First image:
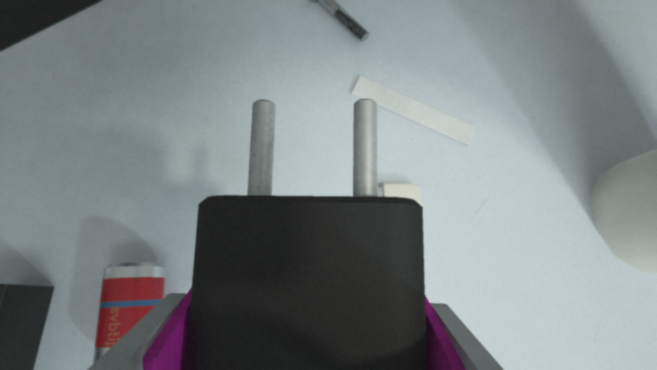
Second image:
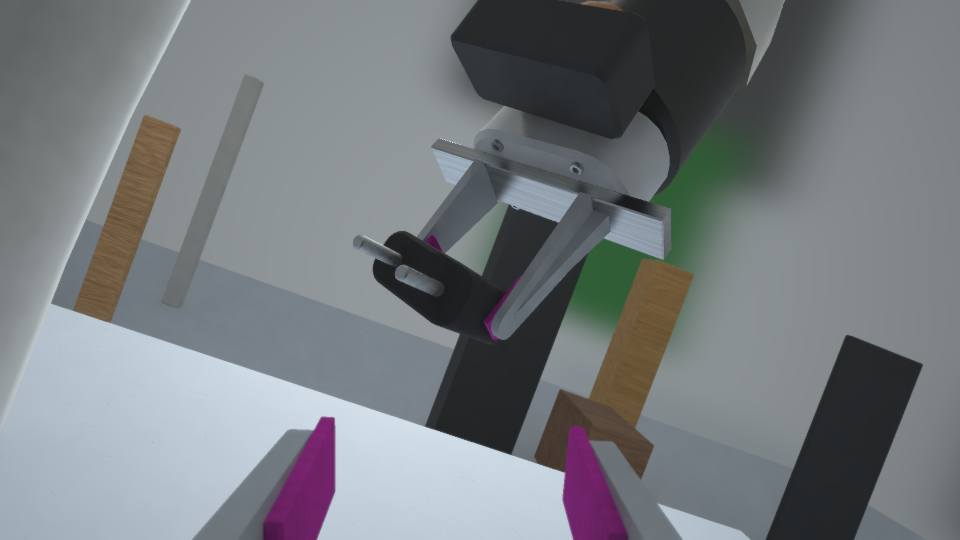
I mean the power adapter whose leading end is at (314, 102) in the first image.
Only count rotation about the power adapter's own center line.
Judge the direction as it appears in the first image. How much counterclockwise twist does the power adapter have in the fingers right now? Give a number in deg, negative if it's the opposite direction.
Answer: +6
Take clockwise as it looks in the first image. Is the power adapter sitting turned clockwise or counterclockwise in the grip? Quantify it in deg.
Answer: counterclockwise, 6°
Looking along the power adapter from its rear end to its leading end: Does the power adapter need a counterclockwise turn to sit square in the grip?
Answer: no
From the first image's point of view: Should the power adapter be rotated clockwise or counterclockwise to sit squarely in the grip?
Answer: clockwise
